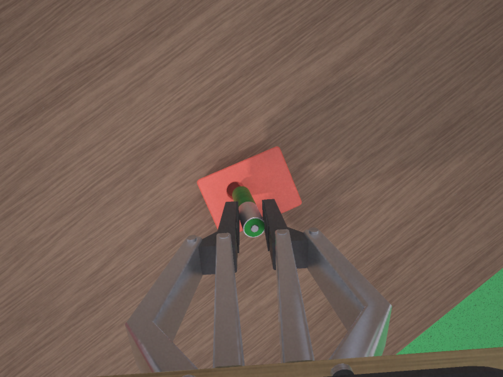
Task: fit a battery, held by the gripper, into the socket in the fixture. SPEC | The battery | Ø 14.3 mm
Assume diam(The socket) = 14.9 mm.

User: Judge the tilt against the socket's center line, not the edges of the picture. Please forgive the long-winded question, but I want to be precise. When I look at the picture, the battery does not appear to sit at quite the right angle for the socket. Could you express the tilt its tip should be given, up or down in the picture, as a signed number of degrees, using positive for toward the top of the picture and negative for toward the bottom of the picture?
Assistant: -19°

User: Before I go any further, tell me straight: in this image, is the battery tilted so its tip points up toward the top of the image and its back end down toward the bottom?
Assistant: Yes

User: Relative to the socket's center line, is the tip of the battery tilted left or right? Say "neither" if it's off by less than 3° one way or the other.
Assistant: left

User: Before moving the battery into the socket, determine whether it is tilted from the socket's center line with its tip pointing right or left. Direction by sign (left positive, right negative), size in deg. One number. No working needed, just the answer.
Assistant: 6

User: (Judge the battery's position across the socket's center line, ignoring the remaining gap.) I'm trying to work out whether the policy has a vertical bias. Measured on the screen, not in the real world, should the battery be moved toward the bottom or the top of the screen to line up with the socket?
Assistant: Top

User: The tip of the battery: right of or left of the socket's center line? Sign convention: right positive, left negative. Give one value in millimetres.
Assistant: 3.8

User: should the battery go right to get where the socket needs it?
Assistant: no
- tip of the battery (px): (241, 194)
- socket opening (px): (235, 190)
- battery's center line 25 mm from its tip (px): (246, 209)
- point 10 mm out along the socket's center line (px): (236, 191)
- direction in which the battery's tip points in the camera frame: [-0.20, -0.39, 0.90]
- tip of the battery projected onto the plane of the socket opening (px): (240, 193)
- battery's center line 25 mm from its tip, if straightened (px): (243, 197)
